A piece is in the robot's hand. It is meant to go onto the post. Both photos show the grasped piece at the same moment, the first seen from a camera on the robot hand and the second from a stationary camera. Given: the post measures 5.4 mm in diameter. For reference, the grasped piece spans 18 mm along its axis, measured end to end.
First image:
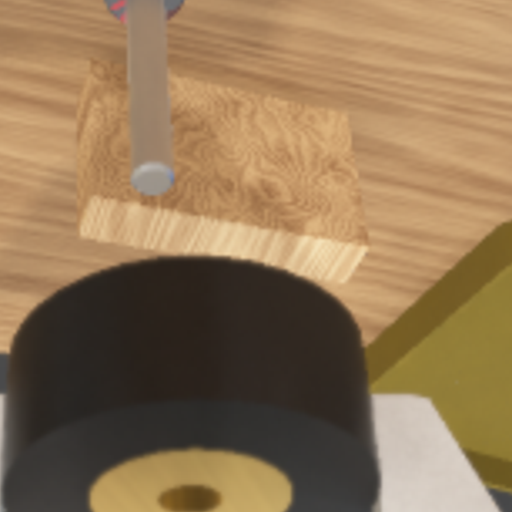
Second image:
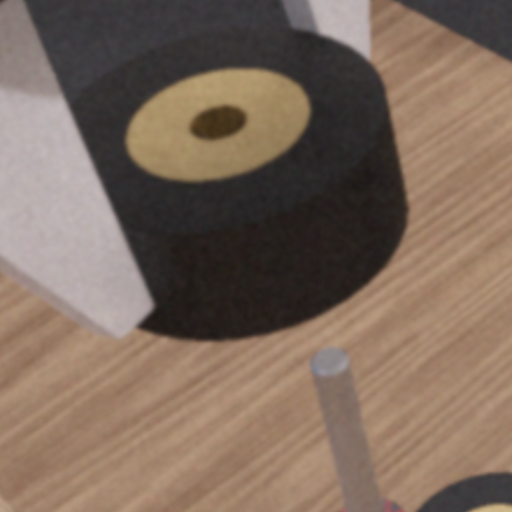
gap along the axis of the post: 24 mm
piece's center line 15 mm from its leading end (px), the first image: [189, 478]
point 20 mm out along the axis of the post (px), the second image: [302, 250]
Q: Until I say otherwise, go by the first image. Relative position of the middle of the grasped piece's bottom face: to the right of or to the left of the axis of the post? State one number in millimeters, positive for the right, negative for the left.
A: 3
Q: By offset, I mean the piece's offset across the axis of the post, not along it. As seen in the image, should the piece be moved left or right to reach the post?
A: Left
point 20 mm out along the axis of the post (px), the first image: [158, 311]
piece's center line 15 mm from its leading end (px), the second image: [223, 140]
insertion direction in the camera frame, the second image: [0.06, 0.74, 0.68]
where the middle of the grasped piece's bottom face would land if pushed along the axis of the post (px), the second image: [283, 362]
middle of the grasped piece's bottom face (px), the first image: [185, 363]
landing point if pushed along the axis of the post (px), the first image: [176, 212]
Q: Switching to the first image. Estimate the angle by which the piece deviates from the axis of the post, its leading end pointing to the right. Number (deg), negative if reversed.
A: 1
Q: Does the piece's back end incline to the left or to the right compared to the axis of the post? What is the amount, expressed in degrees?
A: left, 1°
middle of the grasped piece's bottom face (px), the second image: [249, 233]
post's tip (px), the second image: [328, 358]
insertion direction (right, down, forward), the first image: [-0.03, -0.85, 0.52]
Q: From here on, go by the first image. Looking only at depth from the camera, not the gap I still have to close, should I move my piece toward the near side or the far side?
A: Toward the near side.
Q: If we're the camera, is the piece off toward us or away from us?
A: away from us
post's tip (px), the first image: [152, 182]
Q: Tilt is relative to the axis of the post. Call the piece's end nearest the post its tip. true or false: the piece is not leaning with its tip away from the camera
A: true
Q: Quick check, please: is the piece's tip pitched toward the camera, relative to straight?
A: Yes
